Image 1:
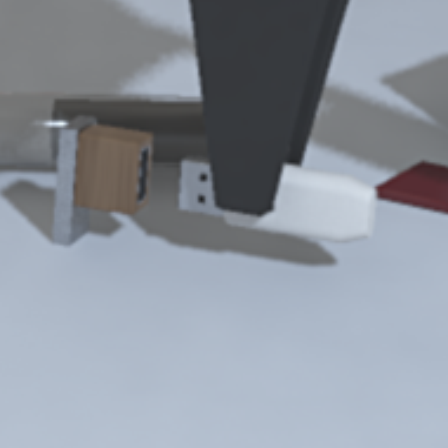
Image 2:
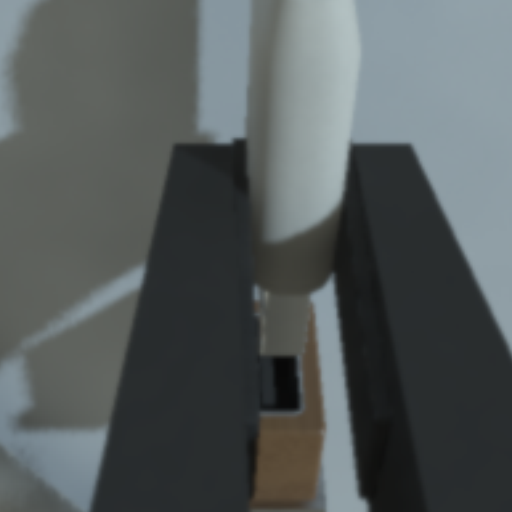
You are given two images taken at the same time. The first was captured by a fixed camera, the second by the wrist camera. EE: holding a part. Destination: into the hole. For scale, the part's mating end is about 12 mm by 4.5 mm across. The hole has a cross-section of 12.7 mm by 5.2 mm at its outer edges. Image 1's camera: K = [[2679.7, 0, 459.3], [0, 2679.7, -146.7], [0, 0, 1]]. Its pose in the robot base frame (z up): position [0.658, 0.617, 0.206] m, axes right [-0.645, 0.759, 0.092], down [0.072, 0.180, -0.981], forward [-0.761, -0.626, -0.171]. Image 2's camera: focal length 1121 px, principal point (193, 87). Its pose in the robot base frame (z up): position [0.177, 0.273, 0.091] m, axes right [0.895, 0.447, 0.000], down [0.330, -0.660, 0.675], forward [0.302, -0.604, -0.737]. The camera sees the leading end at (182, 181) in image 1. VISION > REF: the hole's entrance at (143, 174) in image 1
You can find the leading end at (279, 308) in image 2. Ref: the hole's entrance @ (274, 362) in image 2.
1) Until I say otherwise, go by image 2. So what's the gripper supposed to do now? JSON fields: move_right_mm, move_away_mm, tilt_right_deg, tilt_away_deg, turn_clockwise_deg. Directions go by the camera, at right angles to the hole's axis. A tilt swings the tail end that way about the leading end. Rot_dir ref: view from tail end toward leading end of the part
{"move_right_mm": 0.0, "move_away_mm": -0.1, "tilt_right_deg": 0, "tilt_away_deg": 0, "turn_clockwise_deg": 0}
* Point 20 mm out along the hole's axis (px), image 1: (224, 188)
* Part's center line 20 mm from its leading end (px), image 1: (264, 195)
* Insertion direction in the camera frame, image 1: [-0.97, -0.13, 0.22]
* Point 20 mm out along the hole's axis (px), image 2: (285, 248)
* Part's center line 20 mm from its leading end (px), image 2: (290, 180)
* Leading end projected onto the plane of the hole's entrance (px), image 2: (274, 361)
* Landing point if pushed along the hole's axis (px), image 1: (143, 175)
